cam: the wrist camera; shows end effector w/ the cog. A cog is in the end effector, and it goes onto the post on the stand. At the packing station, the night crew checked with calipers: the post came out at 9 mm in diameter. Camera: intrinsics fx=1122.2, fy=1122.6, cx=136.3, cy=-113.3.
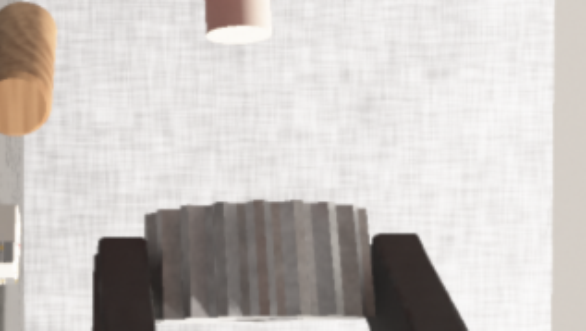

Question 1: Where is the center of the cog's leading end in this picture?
[254, 214]

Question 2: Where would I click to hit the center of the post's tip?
[238, 35]

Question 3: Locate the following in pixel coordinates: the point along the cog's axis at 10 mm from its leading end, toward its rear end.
[258, 296]

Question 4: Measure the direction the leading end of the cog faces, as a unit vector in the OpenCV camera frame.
[-0.02, -0.92, 0.39]

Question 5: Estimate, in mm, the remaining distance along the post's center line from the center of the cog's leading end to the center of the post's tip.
23.7 mm

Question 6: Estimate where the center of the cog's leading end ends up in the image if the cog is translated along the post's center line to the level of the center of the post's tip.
[244, 35]

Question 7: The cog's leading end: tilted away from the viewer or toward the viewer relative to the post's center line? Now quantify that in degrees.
0.0°

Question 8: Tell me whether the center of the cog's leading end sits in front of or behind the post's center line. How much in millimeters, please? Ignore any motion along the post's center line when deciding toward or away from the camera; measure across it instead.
behind, 0.5 mm

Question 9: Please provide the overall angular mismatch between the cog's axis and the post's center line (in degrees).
0.0°
